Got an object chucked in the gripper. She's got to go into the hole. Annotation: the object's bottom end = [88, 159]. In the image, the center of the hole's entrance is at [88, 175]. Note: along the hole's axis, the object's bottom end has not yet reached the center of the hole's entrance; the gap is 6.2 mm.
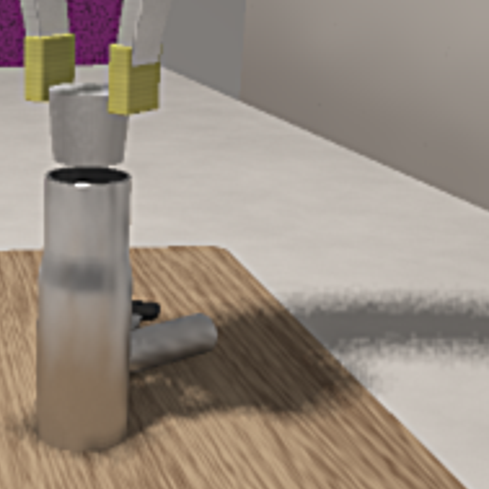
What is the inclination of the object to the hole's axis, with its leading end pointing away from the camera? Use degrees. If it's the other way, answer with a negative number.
0
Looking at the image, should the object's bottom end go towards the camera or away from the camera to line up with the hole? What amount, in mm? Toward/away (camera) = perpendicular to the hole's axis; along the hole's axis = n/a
Can't tell exactly from this view: somewhere between 5.0 mm towards and 14.0 mm away. I'd look again from closer, or from another side.
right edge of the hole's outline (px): [127, 175]
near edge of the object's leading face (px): [87, 167]
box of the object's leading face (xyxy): [52, 152, 123, 167]
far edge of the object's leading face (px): [88, 152]
